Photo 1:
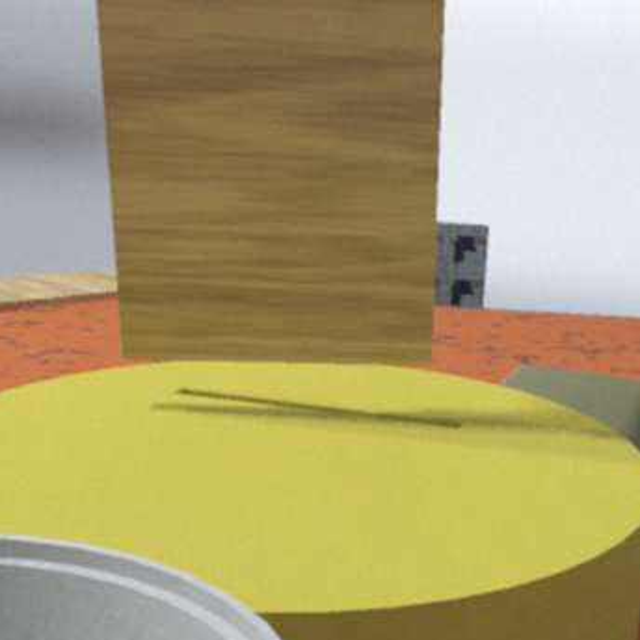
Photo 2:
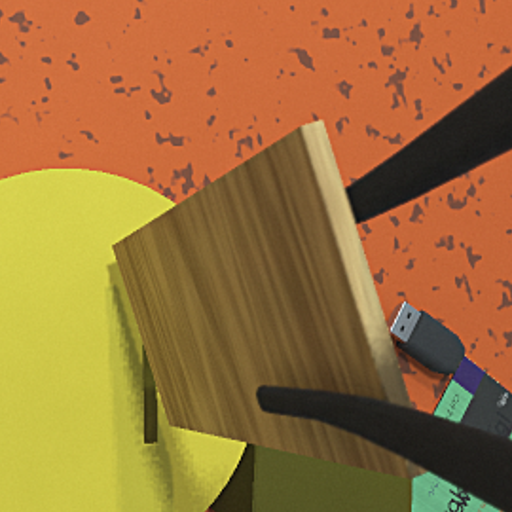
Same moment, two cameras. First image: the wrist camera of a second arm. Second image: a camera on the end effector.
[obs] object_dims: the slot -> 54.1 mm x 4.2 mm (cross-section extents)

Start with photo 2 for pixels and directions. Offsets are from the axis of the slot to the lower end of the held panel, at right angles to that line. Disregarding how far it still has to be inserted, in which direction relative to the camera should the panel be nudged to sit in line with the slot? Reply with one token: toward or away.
away

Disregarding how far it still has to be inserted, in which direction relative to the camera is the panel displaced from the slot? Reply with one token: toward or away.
toward

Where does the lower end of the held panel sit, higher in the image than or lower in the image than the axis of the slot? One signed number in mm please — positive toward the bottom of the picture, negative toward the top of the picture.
-5.6

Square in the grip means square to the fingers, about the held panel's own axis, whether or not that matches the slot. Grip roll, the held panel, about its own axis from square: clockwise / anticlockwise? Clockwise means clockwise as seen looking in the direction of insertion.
anticlockwise

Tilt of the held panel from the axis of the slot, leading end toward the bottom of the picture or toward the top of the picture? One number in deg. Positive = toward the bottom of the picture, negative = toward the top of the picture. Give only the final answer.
0.8

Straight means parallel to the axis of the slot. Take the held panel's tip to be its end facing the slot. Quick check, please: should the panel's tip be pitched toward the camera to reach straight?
Yes

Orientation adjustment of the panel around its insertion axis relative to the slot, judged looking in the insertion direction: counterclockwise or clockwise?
clockwise
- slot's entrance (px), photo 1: (317, 406)
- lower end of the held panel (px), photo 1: (281, 360)
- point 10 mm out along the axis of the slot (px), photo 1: (318, 354)
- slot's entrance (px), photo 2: (150, 353)
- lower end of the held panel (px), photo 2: (146, 334)
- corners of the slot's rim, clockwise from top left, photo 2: (141, 263), (155, 263), (158, 443), (145, 443)
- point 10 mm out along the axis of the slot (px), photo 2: (163, 352)
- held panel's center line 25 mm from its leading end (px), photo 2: (180, 328)
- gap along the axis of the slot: 9.4 mm
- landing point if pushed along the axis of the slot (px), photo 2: (134, 335)
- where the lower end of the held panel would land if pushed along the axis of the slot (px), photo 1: (280, 410)
